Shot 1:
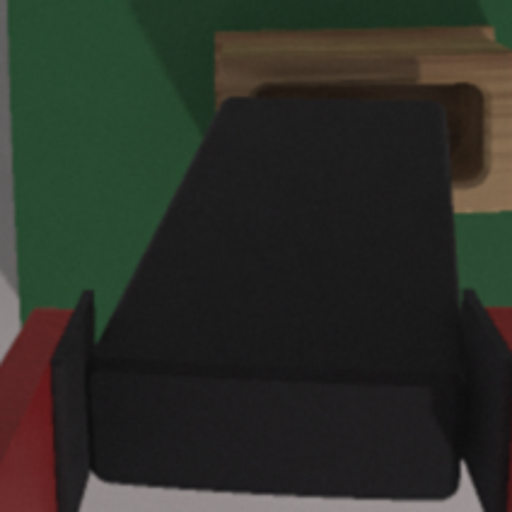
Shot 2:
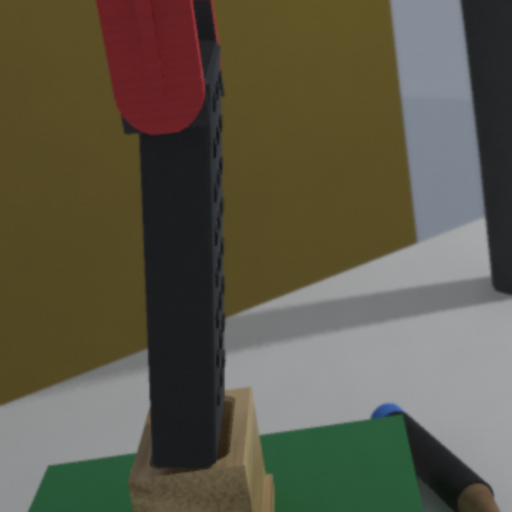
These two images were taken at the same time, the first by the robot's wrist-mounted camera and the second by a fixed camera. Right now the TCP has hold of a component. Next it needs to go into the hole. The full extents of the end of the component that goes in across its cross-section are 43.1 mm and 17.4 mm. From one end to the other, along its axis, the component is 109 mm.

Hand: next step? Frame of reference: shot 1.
Tilt the component's rear end 7° right and 8° up in the image, pivoting on its tip. Shift the component 7.5 mm right. Then push it straight in.

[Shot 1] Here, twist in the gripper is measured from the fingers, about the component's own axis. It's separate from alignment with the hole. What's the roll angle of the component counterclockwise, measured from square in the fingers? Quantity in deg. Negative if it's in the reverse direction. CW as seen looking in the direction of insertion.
1

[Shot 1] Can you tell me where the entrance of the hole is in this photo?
(369, 136)

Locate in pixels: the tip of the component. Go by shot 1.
(332, 140)

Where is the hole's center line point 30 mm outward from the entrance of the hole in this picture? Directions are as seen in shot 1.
(385, 165)

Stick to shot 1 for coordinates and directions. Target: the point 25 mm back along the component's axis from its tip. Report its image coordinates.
(323, 185)

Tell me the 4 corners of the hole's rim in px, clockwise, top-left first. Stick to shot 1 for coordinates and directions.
(251, 88), (485, 82), (485, 182), (253, 189)

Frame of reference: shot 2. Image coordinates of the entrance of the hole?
(194, 429)

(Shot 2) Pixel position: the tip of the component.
(190, 429)

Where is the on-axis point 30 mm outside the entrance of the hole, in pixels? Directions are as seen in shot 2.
(178, 335)

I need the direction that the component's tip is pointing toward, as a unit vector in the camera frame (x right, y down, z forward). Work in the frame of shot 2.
[-0.06, 0.92, 0.38]

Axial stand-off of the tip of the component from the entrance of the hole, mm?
3.6 mm

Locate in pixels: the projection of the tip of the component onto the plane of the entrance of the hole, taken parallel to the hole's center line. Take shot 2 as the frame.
(192, 440)

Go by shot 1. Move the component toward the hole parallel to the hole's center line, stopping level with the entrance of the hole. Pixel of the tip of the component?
(331, 137)

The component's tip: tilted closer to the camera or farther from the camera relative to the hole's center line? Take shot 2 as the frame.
farther
